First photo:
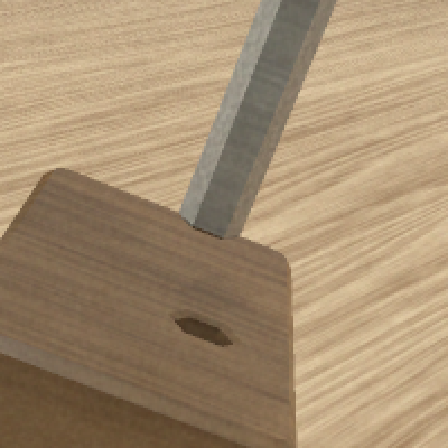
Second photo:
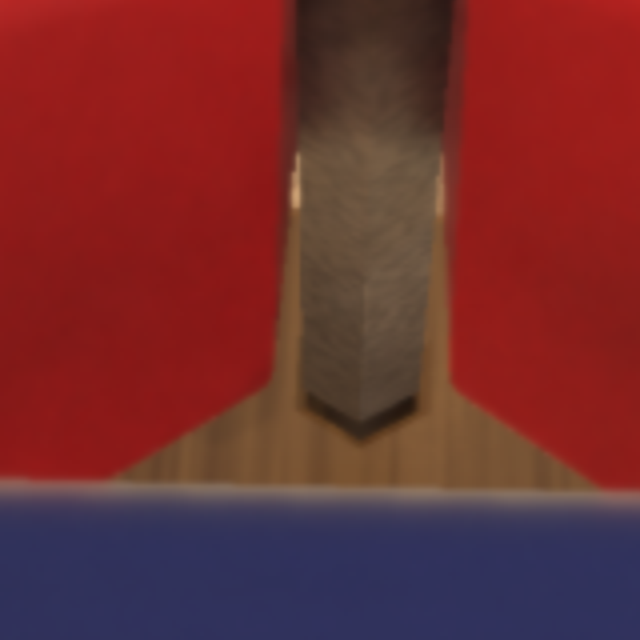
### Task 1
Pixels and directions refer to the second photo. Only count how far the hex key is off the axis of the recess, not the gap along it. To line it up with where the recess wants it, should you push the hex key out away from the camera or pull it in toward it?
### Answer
Push out

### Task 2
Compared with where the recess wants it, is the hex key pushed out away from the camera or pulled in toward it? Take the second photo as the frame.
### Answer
Pulled in
